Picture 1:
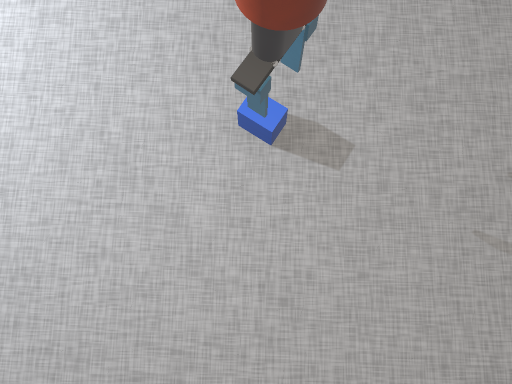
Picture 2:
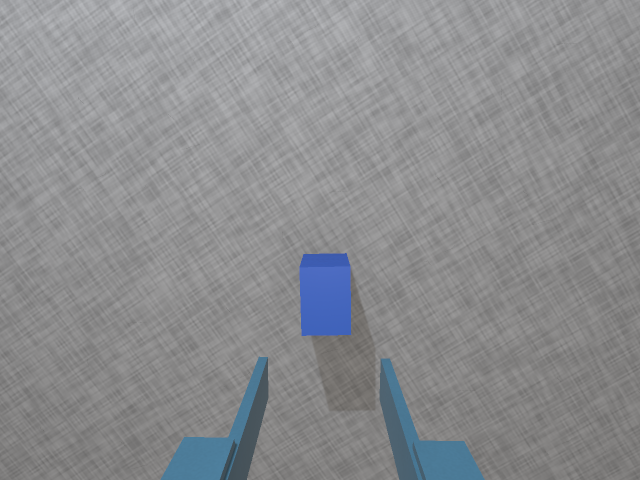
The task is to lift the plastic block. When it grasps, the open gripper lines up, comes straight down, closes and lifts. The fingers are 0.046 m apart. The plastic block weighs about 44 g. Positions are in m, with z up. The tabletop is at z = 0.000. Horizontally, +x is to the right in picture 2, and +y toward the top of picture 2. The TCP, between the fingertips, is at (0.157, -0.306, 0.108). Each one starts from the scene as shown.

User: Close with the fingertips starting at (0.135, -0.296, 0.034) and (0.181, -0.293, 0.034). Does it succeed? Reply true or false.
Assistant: true

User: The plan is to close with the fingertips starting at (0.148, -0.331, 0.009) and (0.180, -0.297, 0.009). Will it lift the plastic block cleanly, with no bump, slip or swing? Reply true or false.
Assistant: false

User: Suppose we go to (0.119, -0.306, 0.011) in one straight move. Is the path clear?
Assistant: No

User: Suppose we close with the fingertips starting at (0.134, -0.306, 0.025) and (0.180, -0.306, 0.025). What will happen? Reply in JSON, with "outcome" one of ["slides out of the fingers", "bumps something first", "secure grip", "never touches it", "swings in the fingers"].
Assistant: {"outcome": "secure grip"}

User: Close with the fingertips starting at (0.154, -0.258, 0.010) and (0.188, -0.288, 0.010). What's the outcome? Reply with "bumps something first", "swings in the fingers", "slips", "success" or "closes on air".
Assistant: slips

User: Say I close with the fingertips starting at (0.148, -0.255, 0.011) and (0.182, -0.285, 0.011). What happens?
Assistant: It slips out as the fingers close.

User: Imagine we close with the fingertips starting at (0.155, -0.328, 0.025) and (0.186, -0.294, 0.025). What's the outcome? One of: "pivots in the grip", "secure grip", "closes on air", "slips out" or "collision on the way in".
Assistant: slips out

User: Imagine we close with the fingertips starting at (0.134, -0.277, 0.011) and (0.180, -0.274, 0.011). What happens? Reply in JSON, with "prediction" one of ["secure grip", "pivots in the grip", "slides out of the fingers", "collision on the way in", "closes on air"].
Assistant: {"prediction": "secure grip"}

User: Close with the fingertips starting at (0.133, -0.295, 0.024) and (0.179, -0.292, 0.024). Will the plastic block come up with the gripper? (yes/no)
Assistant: yes

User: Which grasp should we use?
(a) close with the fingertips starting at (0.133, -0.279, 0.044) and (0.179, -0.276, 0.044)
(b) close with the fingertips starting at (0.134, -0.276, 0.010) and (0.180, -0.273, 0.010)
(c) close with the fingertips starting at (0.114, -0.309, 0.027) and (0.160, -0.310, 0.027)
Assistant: (b)
